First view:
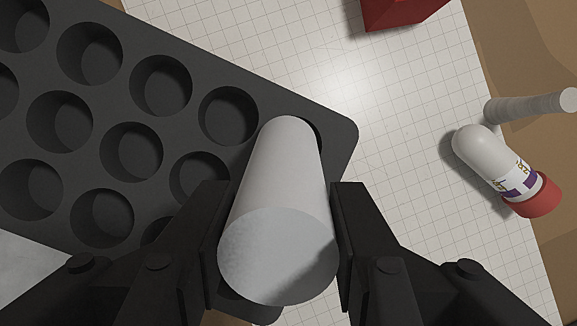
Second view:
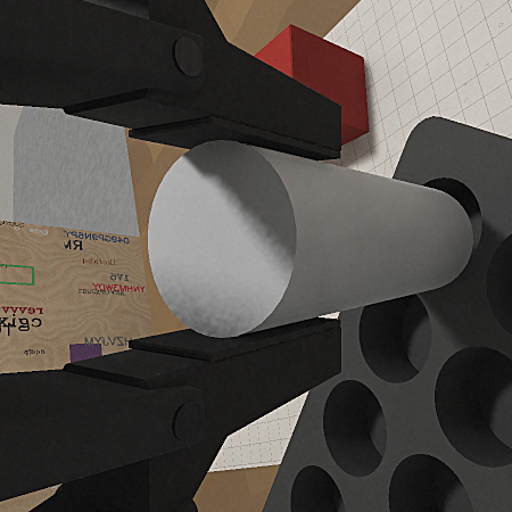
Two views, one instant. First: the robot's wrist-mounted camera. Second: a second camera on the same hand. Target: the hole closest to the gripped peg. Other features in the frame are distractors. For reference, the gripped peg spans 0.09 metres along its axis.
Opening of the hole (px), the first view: [293, 145]
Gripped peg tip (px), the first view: [286, 144]
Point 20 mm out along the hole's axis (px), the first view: [297, 145]
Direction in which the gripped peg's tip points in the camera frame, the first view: [0.02, -0.37, 0.93]
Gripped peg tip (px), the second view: [421, 238]
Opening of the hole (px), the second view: [437, 228]
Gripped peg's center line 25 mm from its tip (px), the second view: [387, 238]
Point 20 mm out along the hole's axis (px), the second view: [392, 219]
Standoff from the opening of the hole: 6.5 mm
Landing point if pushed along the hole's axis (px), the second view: [435, 241]
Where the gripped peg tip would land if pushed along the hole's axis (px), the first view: [285, 144]
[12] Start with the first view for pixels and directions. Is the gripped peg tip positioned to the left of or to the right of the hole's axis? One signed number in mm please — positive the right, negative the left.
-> -4.0
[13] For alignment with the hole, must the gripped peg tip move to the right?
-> Yes
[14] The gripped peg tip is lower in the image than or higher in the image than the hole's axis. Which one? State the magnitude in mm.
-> 0.3 mm higher
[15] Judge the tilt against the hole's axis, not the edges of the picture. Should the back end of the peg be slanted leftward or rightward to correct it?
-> It should be slanted rightward.
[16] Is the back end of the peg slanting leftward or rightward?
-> It slants leftward.
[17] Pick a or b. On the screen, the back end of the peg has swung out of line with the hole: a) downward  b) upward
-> a
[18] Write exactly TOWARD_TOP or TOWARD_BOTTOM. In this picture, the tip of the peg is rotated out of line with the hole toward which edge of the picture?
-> TOWARD_TOP
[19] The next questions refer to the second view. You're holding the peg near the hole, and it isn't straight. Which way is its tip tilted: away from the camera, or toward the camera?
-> away
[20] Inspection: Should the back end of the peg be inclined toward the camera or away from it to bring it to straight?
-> The back end should be inclined 20° away from the camera.
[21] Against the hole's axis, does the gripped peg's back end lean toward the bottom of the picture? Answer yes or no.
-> Yes
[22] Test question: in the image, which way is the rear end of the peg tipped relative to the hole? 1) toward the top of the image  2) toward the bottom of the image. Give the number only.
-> 2
